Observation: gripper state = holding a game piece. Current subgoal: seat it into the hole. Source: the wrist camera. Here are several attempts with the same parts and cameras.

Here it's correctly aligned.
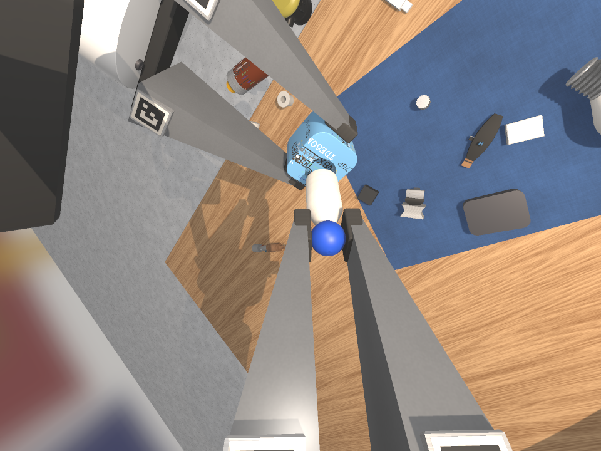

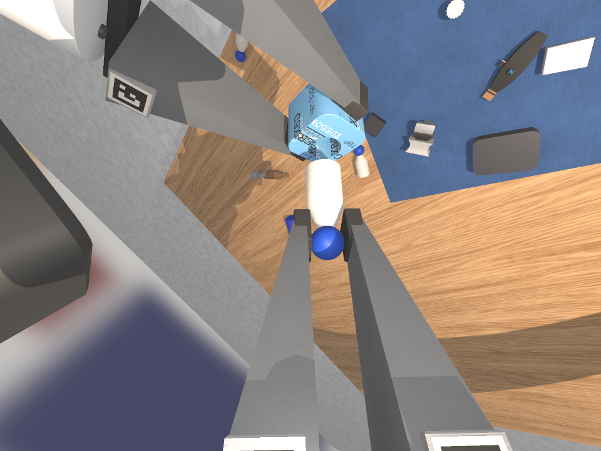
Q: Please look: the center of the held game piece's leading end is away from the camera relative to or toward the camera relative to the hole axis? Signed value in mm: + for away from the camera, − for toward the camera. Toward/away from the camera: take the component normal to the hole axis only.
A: -1.3

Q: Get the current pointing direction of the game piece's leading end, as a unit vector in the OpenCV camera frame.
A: [-0.02, -0.94, 0.35]

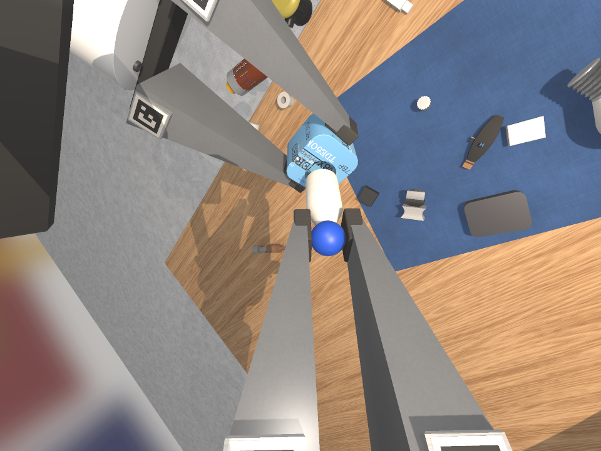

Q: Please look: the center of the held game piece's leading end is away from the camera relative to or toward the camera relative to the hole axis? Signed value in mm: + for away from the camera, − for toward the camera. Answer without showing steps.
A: 0.0

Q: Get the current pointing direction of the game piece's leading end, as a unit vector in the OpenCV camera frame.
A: [-0.02, -0.75, 0.66]

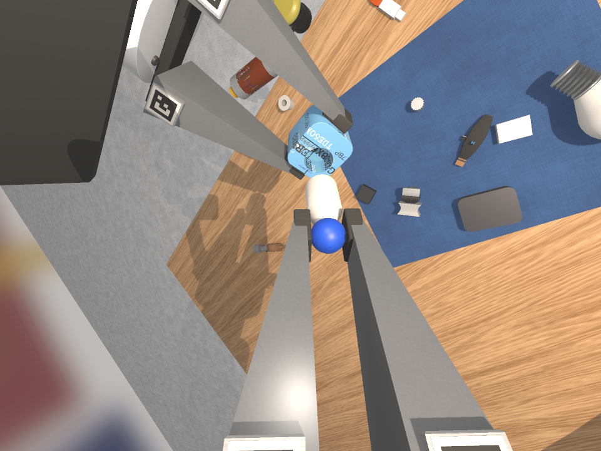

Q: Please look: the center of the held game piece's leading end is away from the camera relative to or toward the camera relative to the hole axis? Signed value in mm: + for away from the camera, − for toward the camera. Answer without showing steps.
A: 2.7

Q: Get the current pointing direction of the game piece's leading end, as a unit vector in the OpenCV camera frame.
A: [-0.01, -0.64, 0.77]
